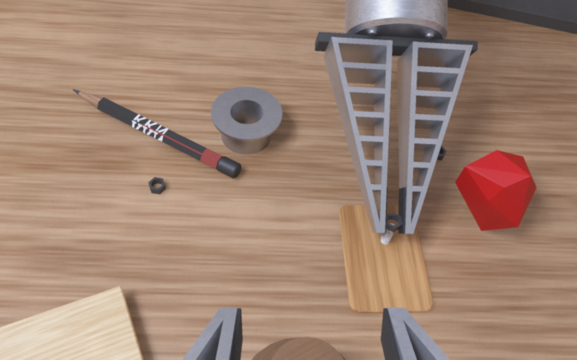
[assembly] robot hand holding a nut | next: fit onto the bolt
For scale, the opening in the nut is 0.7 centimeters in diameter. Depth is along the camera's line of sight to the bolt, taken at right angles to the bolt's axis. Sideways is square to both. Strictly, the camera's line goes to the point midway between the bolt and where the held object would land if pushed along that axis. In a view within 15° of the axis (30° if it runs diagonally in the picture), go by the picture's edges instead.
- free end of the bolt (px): (390, 226)
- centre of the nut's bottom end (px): (391, 224)
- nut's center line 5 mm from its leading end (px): (393, 220)
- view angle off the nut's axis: 35°
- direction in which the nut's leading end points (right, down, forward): [-0.08, 0.58, 0.81]
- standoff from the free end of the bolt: 2.6 mm
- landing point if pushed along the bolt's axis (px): (390, 226)
